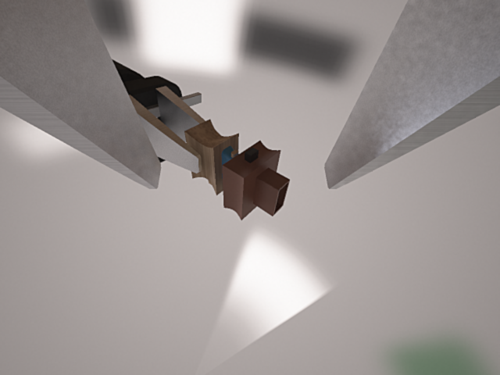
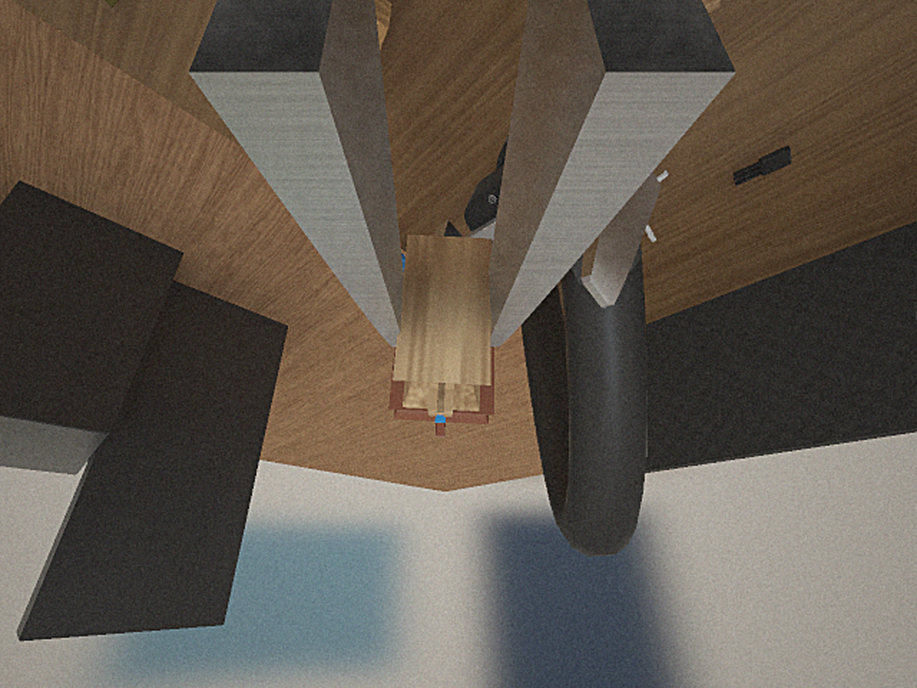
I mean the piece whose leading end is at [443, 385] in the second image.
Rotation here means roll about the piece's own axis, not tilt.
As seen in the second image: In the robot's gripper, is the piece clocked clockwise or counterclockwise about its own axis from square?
clockwise
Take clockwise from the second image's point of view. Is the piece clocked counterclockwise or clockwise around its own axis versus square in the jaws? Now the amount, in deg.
clockwise, 3.3°
